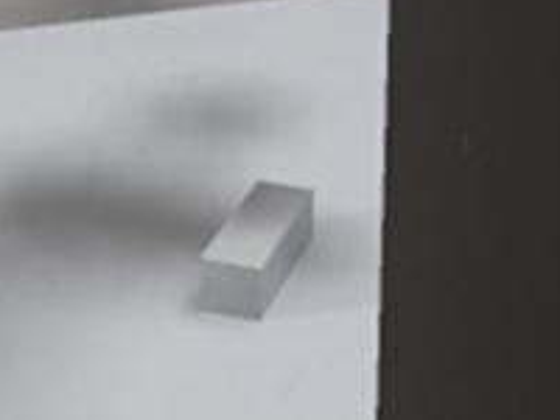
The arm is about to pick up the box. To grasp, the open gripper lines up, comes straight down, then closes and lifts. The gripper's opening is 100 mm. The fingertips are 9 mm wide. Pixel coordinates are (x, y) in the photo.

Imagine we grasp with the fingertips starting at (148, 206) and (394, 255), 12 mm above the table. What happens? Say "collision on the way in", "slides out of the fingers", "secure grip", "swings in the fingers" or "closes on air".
secure grip
